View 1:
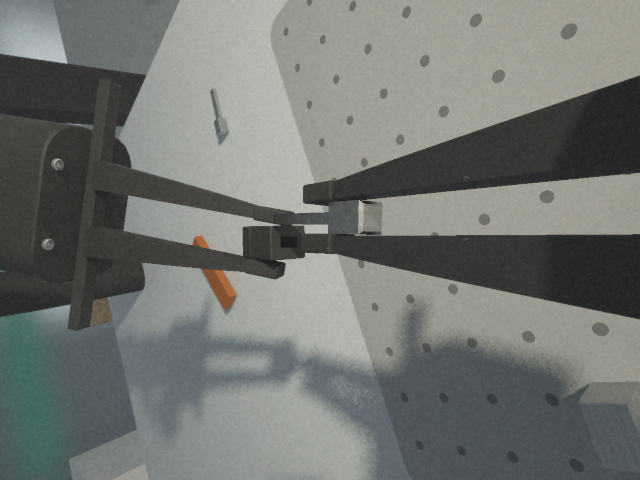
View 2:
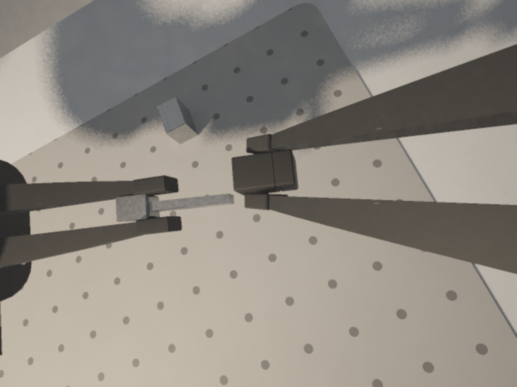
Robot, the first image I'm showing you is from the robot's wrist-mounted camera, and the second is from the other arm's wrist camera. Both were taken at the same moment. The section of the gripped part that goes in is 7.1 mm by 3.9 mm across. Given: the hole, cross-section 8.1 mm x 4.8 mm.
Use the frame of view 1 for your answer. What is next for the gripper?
Turn the gripped part 2° anticlockwise, as seen from its back end. Move the gripped part 9 mm toward the bottom of the picture and 5 mm away from the viewer. Then slide it straight in.
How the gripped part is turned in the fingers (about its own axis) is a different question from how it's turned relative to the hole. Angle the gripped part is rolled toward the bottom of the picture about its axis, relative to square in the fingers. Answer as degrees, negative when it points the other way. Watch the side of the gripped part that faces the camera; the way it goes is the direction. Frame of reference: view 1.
1
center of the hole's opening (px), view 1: [288, 242]
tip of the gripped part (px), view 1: [281, 219]
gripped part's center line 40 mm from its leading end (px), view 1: [352, 218]
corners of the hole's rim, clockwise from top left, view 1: [280, 236], [296, 236], [296, 247], [280, 248]
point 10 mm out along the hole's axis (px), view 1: [303, 243]
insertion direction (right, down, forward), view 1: [-0.63, -0.02, 0.78]
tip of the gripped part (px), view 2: [231, 199]
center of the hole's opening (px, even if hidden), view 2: [237, 177]
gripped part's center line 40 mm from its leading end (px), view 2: [140, 208]
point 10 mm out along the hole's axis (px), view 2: [214, 180]
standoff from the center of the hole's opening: 2 mm
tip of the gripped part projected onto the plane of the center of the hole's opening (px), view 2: [236, 198]
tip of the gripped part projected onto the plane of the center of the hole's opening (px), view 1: [278, 219]
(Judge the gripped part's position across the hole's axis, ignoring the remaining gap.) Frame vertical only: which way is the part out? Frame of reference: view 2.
Toward the bottom
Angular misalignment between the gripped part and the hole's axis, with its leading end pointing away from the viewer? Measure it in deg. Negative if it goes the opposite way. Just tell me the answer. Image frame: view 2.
0
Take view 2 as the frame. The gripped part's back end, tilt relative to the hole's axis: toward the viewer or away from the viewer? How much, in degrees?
0°
